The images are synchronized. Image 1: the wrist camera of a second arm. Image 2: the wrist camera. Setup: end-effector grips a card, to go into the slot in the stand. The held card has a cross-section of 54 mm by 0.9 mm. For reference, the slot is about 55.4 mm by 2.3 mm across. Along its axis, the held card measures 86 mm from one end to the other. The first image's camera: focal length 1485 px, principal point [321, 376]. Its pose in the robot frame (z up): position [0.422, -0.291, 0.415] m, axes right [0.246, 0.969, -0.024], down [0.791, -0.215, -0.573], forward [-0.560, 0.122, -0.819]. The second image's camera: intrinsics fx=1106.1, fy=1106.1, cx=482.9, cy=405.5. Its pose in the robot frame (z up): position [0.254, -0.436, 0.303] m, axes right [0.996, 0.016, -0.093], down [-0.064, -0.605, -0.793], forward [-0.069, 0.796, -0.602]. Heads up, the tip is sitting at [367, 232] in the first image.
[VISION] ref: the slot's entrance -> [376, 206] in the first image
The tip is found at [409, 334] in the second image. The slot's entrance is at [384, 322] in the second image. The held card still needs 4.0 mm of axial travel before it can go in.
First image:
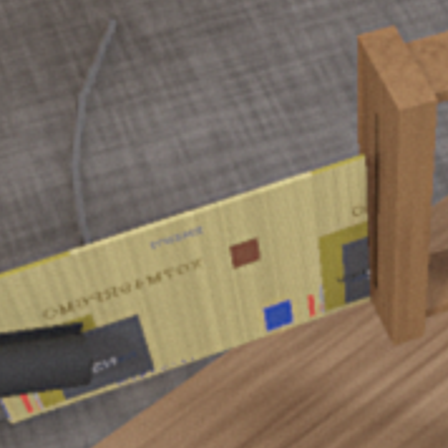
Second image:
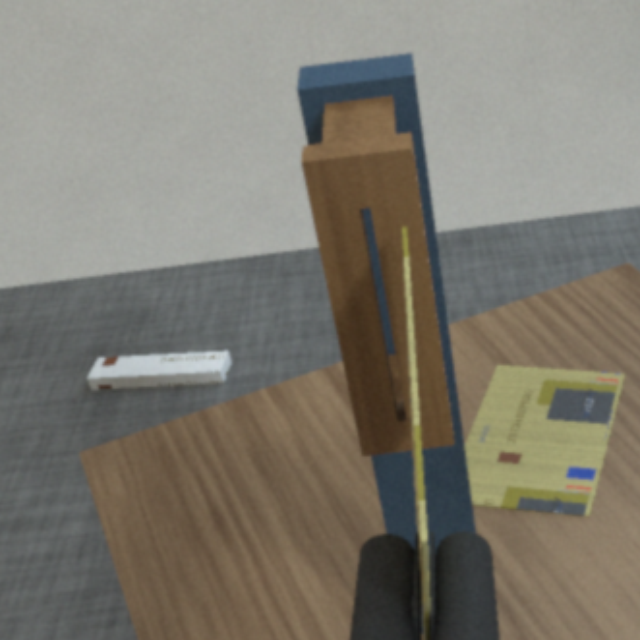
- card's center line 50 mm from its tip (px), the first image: [145, 307]
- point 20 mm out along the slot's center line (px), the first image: [289, 232]
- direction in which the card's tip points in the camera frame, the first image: [0.94, -0.33, 0.13]
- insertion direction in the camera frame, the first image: [0.94, -0.30, 0.18]
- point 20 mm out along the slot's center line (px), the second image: [386, 374]
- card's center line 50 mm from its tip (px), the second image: [419, 497]
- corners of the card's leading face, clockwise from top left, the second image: [402, 232], [406, 232], [415, 423], [411, 423]
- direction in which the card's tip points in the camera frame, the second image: [-0.09, -0.64, 0.76]
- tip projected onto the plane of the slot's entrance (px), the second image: [408, 324]
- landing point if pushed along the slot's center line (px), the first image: [384, 227]
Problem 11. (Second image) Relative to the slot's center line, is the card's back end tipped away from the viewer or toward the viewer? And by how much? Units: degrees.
away, 4°
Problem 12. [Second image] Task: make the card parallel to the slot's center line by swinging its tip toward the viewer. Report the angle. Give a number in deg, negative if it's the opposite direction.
-4
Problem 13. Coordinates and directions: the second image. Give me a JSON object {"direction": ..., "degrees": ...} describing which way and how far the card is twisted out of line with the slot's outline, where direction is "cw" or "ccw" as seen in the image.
{"direction": "cw", "degrees": 5}
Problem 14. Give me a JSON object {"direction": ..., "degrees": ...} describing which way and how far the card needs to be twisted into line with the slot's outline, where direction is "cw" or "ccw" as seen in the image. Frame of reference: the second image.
{"direction": "ccw", "degrees": 5}
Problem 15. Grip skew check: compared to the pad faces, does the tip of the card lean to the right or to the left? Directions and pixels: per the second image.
left
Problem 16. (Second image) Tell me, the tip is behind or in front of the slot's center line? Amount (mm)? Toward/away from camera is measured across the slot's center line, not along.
behind, 1 mm
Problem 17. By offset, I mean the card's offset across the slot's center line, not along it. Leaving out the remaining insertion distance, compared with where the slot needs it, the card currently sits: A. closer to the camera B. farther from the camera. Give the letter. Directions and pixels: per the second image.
B
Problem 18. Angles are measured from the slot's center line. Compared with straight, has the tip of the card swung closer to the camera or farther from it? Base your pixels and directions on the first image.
closer
